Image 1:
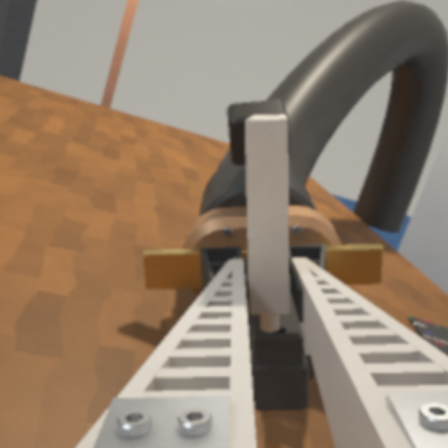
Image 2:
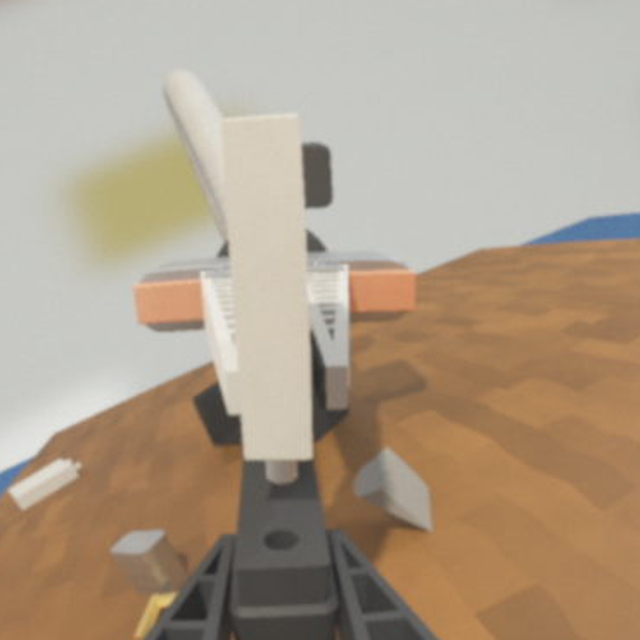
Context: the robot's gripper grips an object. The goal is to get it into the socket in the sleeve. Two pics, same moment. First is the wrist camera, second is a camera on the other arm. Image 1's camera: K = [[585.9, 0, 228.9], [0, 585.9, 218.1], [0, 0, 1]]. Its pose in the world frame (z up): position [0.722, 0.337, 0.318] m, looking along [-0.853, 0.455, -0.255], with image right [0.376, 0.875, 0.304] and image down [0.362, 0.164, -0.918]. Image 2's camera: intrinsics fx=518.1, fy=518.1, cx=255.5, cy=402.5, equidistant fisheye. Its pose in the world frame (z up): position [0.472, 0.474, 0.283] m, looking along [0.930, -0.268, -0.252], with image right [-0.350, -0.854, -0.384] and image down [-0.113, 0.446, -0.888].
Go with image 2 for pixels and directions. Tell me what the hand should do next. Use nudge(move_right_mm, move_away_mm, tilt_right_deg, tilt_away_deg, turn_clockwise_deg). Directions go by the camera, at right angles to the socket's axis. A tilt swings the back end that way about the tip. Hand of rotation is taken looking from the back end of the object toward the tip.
nudge(-1.8, -12.5, 0, 0, -4)
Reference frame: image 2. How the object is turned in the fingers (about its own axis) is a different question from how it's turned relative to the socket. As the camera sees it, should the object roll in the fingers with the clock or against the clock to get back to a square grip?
against the clock
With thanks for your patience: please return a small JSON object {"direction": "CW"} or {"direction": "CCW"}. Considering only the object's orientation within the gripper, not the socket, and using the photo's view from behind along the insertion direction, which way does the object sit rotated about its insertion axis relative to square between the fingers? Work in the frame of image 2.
{"direction": "CW"}
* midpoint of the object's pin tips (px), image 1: (270,310)
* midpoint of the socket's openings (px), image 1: (274,312)
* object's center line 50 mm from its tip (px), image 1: (268,159)
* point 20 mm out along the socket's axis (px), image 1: (273,257)
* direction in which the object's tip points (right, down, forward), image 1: [0.03, 0.98, 0.19]
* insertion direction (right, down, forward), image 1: [0.03, 0.98, 0.19]
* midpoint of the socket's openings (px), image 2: (279,492)
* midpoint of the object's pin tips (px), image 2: (285,441)
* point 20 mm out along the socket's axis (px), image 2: (274,398)
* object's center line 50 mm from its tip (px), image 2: (274,203)
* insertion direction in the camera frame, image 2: [0.06, 0.93, 0.35]
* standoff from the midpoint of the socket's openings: 5 mm
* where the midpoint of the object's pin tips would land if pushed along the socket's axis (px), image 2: (286,463)
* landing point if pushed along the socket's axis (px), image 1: (271,325)
